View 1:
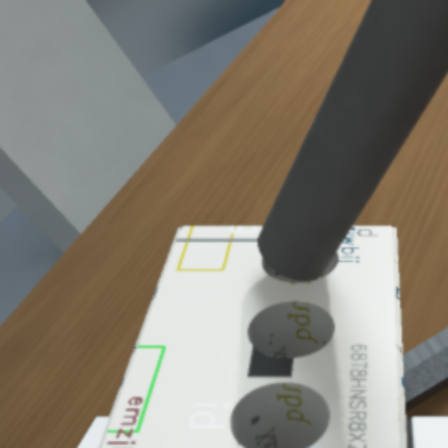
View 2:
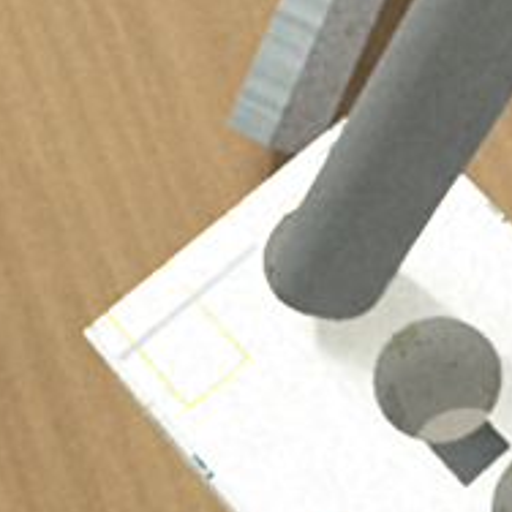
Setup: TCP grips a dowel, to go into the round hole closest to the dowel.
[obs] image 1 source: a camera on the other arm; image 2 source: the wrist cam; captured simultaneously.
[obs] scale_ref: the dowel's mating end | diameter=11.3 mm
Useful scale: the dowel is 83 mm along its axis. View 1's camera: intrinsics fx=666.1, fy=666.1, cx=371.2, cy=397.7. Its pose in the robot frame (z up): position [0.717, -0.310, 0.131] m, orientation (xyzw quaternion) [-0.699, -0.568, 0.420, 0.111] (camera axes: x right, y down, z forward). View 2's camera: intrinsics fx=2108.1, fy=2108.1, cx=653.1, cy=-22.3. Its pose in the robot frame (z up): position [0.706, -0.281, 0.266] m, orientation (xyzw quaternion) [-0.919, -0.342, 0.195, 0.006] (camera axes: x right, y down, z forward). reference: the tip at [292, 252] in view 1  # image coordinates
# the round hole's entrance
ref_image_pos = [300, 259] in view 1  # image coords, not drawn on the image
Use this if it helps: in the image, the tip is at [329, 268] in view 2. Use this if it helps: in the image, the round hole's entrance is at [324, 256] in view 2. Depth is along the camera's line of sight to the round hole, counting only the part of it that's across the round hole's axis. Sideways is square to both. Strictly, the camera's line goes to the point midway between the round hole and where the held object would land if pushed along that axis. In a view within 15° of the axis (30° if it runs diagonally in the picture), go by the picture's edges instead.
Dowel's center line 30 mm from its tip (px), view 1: [385, 82]
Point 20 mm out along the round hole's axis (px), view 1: [288, 135]
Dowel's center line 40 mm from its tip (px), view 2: [481, 20]
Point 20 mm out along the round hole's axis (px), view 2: [293, 178]
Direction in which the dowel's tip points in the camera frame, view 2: [-0.42, 0.60, 0.68]
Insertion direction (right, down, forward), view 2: [0.00, 0.46, 0.89]
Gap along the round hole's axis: 2.8 mm
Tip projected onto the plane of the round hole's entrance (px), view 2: [333, 278]
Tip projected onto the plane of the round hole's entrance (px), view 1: [294, 267]
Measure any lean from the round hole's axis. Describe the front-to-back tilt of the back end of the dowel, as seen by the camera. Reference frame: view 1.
Leaning toward the camera
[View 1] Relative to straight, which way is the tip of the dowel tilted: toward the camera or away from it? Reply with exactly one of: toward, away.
away
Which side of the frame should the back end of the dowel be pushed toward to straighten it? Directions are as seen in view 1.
Left
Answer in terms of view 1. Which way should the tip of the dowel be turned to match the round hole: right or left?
Right
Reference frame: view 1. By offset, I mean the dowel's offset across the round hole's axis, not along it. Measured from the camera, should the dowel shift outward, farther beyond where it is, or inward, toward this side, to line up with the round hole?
Outward
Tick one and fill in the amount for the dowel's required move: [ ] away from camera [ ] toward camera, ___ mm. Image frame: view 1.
Away from camera, 2.2 mm
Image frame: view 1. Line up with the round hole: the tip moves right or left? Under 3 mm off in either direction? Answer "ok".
ok
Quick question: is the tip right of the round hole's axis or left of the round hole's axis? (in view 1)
Left
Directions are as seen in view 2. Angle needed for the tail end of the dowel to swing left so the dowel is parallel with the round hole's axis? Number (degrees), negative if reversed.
+28
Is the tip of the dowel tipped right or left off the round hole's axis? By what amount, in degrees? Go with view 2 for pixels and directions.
Left, 28°
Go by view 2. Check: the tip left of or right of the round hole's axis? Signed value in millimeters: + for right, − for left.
0.0
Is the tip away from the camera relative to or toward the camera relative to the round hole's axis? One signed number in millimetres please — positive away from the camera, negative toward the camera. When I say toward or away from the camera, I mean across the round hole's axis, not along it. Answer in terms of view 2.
-2.4
